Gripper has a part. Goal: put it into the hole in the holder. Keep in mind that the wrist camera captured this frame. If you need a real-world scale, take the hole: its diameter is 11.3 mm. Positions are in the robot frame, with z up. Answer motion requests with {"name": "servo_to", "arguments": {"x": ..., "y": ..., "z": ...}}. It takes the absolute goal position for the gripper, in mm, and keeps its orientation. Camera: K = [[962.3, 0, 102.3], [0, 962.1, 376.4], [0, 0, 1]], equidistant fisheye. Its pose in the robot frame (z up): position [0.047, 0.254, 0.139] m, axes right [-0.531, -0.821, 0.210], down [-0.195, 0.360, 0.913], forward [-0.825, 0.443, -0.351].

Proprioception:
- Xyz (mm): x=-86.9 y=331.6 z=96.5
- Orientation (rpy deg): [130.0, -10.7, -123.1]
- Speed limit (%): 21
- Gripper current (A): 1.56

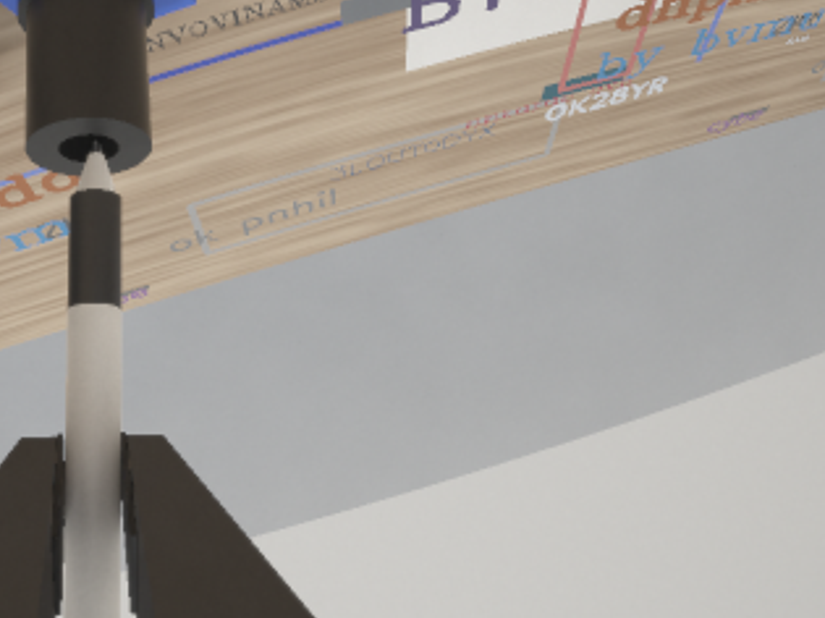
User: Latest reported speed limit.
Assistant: 21%
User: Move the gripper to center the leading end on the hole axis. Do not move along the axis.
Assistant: {"name": "servo_to", "arguments": {"x": -88.7, "y": 334.3, "z": 95.9}}
